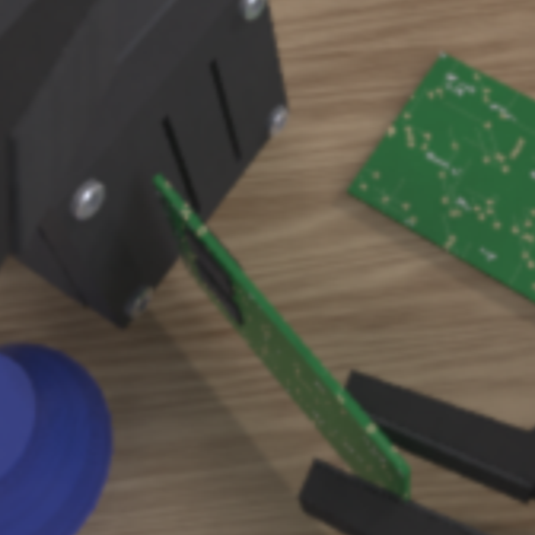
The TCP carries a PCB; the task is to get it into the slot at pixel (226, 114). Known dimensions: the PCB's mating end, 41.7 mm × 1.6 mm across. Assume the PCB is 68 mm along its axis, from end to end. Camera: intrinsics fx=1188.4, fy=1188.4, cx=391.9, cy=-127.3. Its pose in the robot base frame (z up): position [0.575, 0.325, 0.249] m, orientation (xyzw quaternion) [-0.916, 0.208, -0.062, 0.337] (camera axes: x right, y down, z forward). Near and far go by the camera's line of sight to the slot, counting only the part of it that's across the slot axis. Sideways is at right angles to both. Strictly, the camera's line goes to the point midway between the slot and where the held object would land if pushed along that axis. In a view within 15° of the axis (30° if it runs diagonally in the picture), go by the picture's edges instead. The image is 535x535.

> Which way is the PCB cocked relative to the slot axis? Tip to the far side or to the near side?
far side
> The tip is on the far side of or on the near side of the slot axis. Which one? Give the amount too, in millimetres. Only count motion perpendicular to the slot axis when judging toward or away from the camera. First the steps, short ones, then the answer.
Tip at (173, 224), slot at (226, 114)
Gap along the axis ≈ 4.6 mm
Pushed straight in, it lands at (155, 212)
Its miss has a component of 8.7 px to the near side
Scale that way ≈ 1.94 px/mm
Offset = 8.7 / 1.94 = 4.5 mm
=> near side, 4.5 mm
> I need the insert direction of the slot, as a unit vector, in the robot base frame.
[-0.54, 0.84, 0.00]
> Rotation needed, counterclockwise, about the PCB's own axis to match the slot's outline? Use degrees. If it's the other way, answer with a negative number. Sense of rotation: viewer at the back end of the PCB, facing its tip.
1
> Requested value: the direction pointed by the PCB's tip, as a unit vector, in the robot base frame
[-0.30, 0.95, 0.00]
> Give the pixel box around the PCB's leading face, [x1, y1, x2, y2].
[152, 173, 191, 269]
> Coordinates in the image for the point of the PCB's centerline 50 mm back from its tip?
(340, 424)
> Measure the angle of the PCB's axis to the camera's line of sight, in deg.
65 degrees
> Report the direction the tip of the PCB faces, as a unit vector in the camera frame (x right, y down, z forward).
[-0.67, -0.55, 0.49]
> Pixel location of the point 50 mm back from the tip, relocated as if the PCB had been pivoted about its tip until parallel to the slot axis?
(389, 363)
